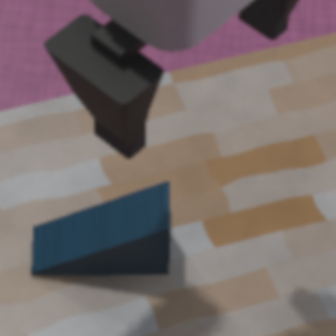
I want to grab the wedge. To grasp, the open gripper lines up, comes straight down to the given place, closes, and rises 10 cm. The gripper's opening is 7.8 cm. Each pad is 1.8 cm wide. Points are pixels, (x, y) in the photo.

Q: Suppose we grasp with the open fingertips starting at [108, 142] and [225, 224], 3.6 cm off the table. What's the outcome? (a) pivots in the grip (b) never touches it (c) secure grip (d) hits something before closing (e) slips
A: e
